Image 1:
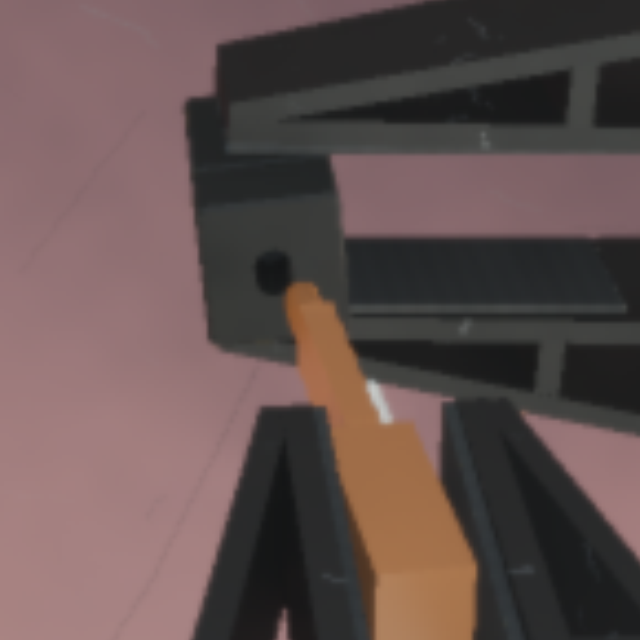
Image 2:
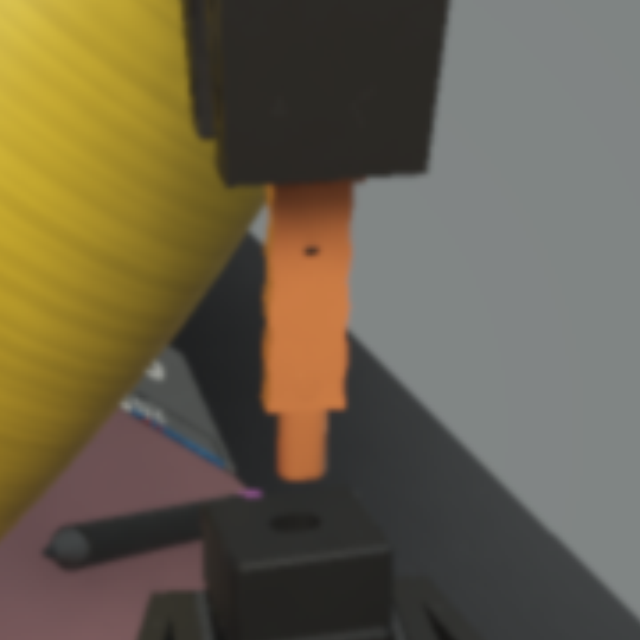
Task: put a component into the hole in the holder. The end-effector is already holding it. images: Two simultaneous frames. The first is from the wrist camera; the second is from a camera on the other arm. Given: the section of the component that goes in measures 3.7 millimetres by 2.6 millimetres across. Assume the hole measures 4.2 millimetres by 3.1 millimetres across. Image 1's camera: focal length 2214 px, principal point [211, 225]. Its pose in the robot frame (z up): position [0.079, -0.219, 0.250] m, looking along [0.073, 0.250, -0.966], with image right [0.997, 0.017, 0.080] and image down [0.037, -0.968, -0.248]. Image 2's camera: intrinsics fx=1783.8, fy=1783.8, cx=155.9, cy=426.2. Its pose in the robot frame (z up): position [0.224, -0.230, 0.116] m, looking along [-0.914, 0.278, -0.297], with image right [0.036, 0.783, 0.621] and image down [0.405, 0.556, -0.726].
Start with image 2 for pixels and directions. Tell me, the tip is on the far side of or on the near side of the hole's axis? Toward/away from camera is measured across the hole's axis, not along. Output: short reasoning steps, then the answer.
Image 2: tip at [300, 471], hole at [294, 522]
Image 1: tip at [301, 301], hole at [274, 273]
Let g be the gap along the axis, d the offset away from image 2's camera, and s the offset to the right in image 2
s ≈ 0.5 mm
In image 2 it looks 4.0 mm out along the axis: 0.89 g + 0.46 d = 4.0
In image 1 it looks 1.8 mm across the axis (right is positive): -0.95 d + 0.32 s = 1.8
Solving: g = 5.4 mm, d = -1.7 mm
Answer: near side

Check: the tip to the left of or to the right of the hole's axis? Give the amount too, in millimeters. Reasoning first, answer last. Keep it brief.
Tip at [300, 471], hole at [294, 522]
Gap along the axis ≈ 5.4 mm
Pushed straight in, it lands at [301, 532]
Its miss has a component of 6.3 px right
Scale that way ≈ 12.58 px/mm
Offset = 6.3 / 12.58 = 0.5 mm
Answer: right, 0.5 mm

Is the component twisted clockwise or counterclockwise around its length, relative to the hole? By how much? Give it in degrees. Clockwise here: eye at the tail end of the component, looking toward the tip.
clockwise, 5°

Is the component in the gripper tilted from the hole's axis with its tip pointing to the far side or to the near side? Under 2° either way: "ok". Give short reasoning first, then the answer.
If it were straight, the component would be seen about 65° from end-on
It's seen about 59° from end-on
Its tail end leans 65 - 59 = 6° to the near side, so its tip points to the far side
Answer: far side

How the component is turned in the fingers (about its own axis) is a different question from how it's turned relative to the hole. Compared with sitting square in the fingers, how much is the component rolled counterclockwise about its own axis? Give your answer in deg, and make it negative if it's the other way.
0

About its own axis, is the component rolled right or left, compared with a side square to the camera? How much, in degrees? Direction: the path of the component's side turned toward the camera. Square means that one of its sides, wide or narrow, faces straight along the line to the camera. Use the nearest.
Unclear from this view: somewhere between 7° left and 29° right. A closer look or another angle would help.

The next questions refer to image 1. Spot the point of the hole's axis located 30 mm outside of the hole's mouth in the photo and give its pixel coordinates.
[306, 471]

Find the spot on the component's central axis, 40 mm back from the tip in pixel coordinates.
[414, 587]

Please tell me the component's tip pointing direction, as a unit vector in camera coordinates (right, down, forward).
[-0.14, -0.42, 0.89]

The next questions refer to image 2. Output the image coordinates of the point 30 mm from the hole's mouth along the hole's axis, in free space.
[292, 158]

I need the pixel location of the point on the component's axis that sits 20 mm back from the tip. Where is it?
[308, 234]

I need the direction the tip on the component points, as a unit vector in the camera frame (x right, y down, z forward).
[0.01, 0.87, 0.49]

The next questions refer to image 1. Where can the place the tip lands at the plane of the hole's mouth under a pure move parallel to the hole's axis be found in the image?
[295, 270]

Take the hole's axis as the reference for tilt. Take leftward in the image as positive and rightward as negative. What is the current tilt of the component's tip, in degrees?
5°

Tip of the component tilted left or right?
Left
